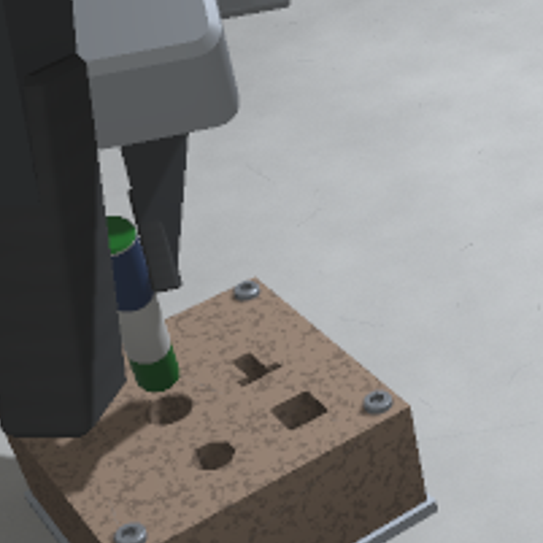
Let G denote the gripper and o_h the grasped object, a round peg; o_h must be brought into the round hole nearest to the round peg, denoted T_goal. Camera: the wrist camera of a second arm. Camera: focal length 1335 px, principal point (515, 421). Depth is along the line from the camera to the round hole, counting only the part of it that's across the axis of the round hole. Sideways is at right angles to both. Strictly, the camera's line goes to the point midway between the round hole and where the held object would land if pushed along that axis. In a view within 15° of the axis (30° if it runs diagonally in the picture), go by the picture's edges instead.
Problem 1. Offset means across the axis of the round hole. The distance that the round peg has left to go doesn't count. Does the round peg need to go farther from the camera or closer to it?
Closer to the camera, by 3 mm.

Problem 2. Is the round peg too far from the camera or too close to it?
Too far from the camera, by 3 mm.

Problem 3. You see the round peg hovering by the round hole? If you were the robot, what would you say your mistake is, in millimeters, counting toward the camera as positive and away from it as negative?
-3 mm

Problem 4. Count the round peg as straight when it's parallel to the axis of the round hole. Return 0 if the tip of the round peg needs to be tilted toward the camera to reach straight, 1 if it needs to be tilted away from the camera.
0
